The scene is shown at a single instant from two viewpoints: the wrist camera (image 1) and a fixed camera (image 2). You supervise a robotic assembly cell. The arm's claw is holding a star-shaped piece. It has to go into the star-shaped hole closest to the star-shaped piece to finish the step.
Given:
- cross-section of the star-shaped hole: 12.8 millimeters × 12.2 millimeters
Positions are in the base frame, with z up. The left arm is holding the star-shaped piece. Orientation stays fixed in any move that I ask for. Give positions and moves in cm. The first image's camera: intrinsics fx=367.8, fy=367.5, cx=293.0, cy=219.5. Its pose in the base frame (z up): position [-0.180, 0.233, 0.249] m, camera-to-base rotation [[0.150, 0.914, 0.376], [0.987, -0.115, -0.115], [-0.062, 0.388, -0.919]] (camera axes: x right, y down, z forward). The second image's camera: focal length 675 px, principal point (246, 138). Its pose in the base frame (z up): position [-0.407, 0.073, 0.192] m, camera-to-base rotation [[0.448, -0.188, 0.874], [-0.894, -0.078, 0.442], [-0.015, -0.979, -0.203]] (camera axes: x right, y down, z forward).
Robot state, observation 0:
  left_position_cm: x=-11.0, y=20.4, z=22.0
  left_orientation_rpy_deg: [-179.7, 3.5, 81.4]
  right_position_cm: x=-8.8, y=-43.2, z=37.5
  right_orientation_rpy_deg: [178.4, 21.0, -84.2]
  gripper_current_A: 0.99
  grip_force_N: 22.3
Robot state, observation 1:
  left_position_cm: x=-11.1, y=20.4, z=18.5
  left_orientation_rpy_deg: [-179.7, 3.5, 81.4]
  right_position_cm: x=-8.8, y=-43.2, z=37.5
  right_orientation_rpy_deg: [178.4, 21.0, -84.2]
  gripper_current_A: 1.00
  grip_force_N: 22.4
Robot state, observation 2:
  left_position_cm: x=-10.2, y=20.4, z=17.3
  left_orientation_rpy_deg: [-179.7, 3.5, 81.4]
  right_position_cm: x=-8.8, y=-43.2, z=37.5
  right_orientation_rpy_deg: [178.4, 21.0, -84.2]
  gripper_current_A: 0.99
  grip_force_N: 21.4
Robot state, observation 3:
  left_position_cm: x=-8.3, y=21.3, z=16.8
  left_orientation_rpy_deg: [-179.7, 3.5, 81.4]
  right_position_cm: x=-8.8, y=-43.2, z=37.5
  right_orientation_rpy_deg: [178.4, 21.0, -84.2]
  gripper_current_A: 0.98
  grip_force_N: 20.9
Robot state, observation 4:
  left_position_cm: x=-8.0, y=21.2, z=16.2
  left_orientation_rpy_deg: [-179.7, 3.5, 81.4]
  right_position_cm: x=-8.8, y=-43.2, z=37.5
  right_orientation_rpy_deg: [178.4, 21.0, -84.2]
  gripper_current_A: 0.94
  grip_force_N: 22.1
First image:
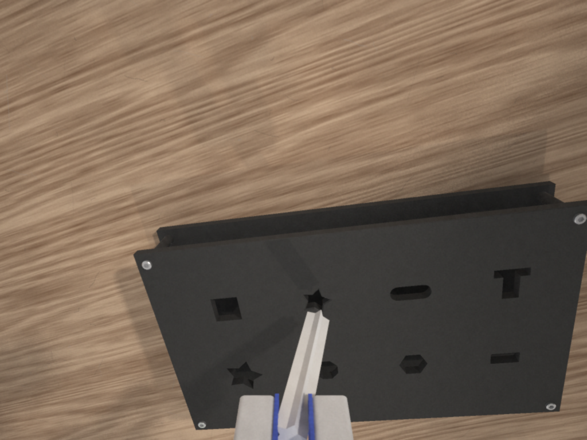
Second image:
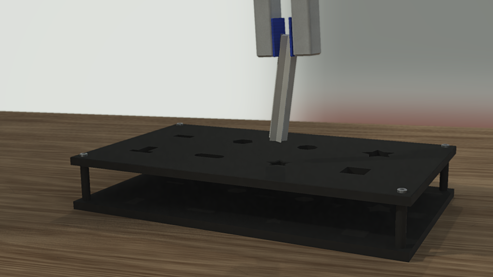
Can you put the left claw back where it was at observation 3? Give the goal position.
x=-8.3, y=21.3, z=16.8
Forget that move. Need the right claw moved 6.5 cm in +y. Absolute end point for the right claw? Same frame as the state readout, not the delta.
x=-8.8, y=-36.7, z=37.5
